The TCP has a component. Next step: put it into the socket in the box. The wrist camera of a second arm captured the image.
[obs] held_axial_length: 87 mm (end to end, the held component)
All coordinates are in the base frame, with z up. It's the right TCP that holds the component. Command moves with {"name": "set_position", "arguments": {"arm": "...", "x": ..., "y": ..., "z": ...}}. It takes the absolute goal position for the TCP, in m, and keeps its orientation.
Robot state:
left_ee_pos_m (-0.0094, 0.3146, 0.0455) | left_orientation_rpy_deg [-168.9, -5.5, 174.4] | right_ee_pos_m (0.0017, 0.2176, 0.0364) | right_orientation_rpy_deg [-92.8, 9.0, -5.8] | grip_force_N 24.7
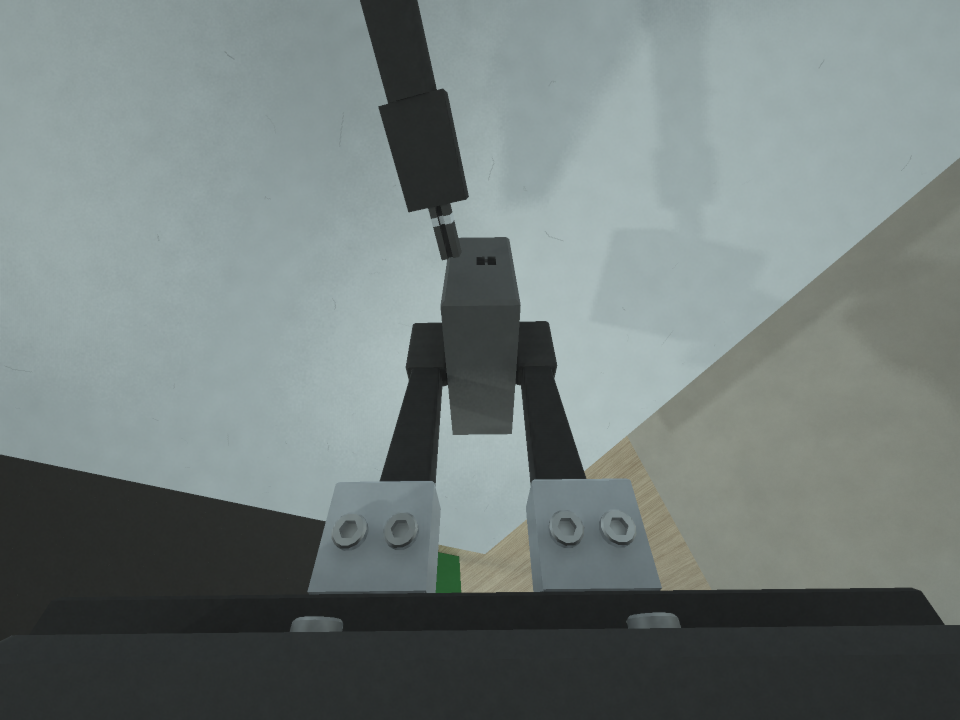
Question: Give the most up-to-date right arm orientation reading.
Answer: [-92.8, 9.0, -5.8]
